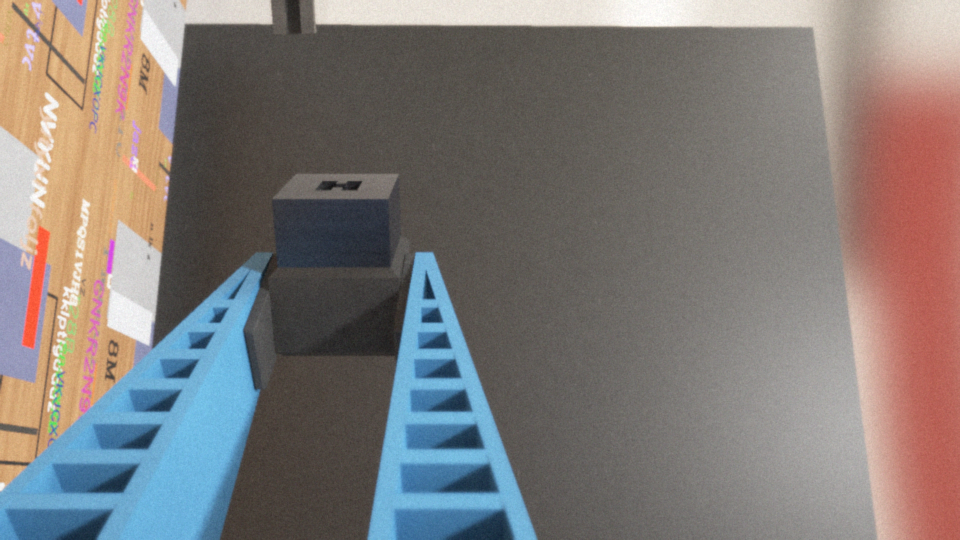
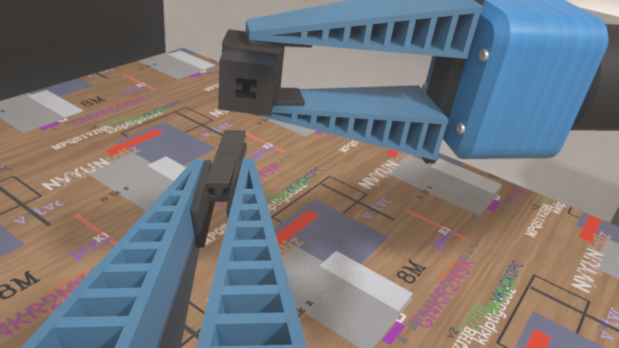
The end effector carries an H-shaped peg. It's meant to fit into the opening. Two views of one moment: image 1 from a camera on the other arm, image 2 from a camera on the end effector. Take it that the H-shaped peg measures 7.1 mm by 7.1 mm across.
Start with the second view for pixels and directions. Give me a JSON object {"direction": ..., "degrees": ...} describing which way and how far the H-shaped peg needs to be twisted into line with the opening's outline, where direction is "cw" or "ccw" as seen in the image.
{"direction": "cw", "degrees": 8.1}

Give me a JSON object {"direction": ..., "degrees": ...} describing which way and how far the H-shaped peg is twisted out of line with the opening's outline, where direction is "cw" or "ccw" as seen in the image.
{"direction": "ccw", "degrees": 8.1}

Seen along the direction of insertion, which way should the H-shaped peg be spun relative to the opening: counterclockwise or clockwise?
It should be spun clockwise.

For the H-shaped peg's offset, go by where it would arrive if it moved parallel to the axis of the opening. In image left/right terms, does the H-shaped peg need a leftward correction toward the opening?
Yes

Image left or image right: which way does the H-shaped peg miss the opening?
Image right

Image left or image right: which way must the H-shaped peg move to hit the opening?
Image left

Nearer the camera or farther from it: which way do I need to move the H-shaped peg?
Nearer the camera.

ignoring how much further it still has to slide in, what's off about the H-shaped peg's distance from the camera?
it's too far
